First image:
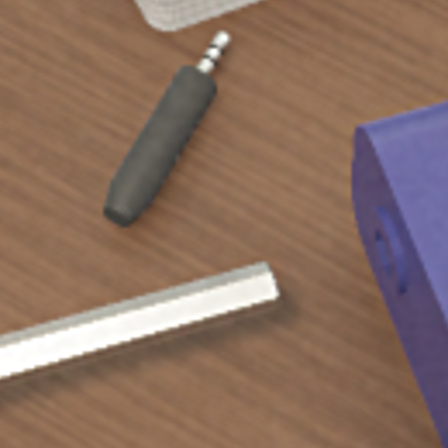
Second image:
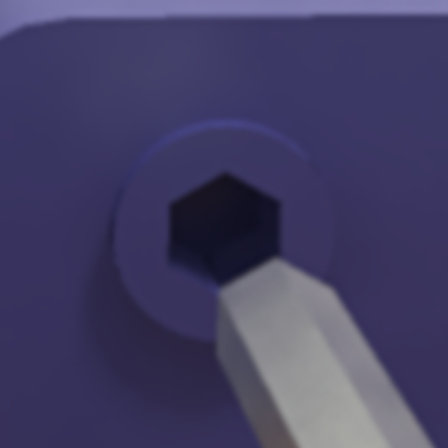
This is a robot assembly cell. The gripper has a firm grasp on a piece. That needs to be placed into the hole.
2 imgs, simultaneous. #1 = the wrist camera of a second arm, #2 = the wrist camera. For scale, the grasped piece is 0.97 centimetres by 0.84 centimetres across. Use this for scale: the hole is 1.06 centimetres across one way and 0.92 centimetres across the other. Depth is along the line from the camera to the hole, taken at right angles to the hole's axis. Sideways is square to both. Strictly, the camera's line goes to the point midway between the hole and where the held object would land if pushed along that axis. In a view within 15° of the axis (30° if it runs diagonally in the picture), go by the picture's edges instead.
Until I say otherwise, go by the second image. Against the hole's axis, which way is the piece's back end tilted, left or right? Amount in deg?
left, 0.2°
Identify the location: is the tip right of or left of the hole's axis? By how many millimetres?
0.0 mm
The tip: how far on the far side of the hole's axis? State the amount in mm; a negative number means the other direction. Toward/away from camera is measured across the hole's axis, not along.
0.0
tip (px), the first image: (274, 284)
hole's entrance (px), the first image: (383, 252)
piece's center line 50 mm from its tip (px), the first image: (30, 353)
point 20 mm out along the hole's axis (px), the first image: (289, 280)
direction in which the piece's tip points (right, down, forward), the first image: [0.94, -0.29, 0.15]
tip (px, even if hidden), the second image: (273, 319)
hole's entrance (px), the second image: (224, 234)
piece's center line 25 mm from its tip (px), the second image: (335, 430)
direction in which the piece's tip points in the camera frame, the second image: [-0.05, -0.20, 0.98]
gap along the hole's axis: 23.2 mm
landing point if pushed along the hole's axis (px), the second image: (224, 234)
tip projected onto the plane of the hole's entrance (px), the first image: (383, 252)
